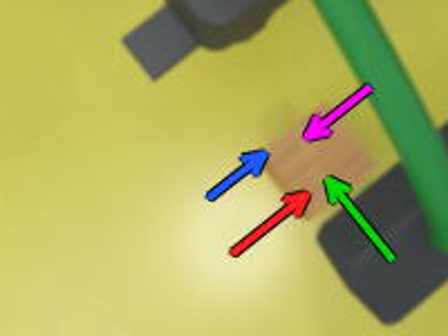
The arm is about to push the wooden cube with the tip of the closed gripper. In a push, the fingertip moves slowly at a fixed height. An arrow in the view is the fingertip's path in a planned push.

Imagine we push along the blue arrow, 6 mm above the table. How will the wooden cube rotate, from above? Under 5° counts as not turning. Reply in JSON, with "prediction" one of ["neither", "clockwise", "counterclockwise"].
{"prediction": "clockwise"}
